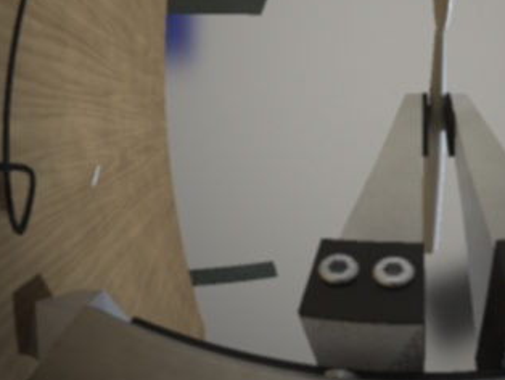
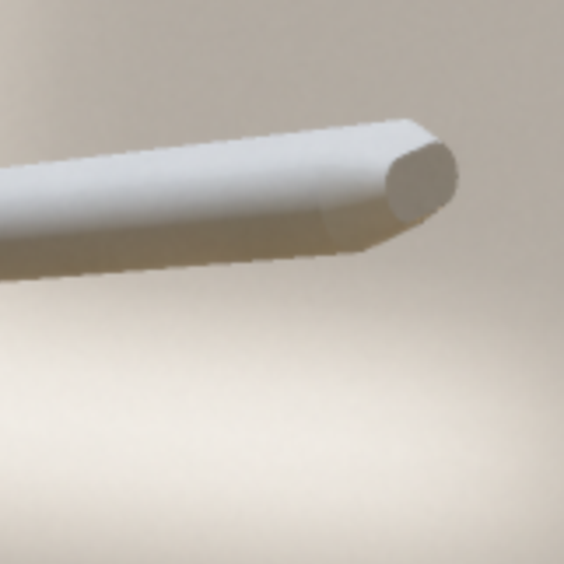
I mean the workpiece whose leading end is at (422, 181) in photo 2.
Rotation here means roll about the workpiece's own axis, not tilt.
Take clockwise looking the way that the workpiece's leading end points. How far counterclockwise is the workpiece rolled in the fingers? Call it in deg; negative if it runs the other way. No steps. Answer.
+8

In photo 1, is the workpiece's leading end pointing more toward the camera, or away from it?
away
